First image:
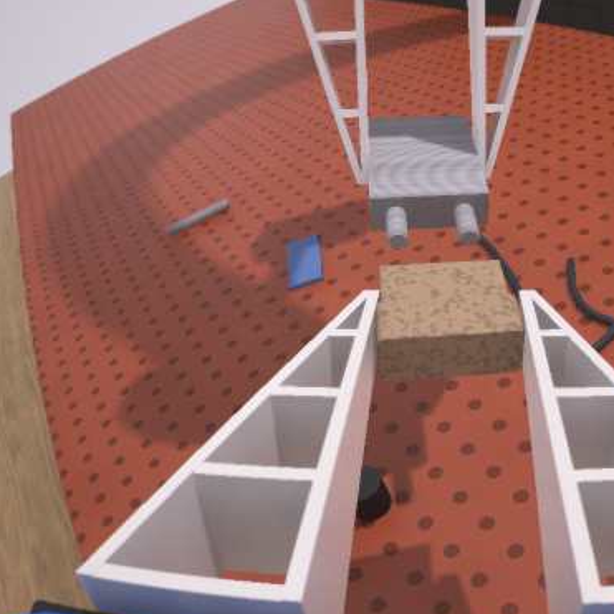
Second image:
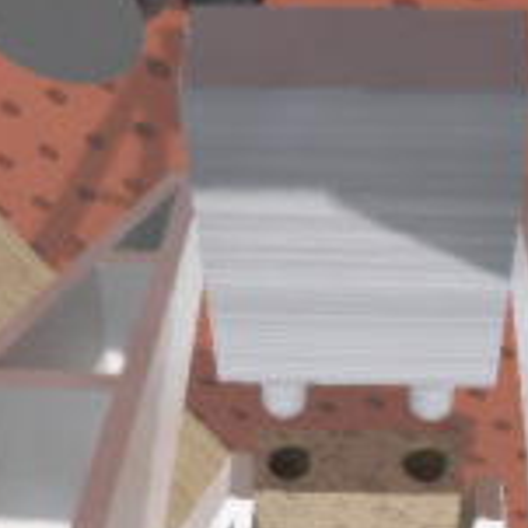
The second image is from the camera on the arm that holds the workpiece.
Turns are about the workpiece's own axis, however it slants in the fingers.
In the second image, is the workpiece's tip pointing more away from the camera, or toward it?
away
